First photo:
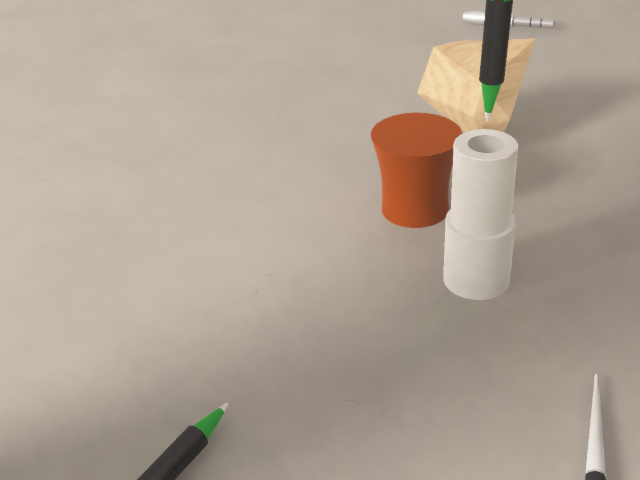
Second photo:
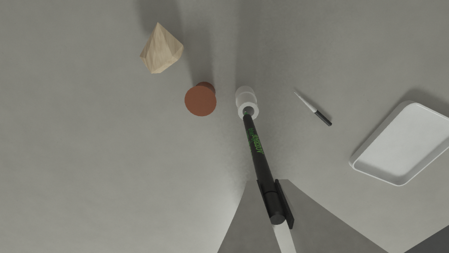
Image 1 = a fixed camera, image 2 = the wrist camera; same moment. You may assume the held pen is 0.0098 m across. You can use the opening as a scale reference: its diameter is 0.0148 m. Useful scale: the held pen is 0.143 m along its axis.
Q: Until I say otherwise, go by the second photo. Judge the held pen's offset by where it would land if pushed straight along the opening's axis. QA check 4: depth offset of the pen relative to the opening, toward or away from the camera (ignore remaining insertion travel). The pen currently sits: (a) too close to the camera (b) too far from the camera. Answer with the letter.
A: a
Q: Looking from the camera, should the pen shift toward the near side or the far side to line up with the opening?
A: Far side
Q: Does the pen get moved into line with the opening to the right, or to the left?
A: right
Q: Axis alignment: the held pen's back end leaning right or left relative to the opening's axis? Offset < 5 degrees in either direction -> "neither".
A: neither
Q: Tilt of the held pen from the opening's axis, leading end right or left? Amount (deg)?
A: 2 degrees left
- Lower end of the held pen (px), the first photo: [487, 121]
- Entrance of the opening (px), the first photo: [485, 143]
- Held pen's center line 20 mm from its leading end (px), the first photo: [491, 76]
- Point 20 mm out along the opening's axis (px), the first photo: [489, 99]
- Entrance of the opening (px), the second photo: [248, 111]
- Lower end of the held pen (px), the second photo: [245, 111]
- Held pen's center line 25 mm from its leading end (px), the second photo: [247, 120]
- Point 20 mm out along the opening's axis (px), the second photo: [249, 118]
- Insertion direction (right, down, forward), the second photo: [0.03, -0.45, 0.89]
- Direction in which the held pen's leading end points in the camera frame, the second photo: [-0.01, -0.45, 0.89]
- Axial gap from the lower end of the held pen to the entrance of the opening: 7 mm
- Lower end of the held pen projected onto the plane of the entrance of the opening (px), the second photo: [244, 109]
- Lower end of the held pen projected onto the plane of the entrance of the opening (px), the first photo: [486, 137]
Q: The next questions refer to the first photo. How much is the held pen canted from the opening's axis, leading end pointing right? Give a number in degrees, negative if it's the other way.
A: -1
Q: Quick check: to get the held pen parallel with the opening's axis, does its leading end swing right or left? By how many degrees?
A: 1 degree right
